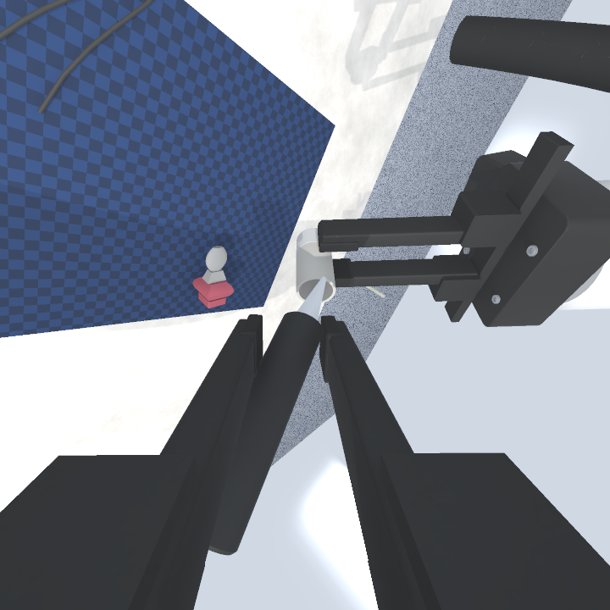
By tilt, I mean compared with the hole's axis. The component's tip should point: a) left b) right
a
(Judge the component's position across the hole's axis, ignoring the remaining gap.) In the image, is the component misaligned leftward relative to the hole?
No
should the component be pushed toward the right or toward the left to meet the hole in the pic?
toward the left
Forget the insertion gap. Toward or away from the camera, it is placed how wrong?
Too much toward the camera
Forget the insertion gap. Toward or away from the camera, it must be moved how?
Away from the camera
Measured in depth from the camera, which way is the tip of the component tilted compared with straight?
Toward the camera
